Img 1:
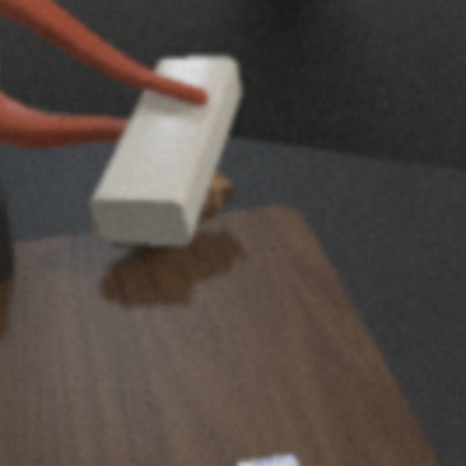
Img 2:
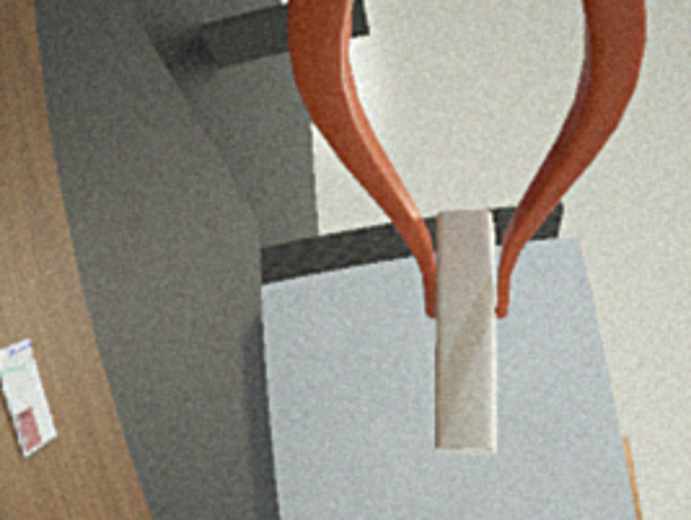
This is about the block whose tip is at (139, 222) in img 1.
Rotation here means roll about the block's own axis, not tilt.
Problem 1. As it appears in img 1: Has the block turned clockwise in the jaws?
no
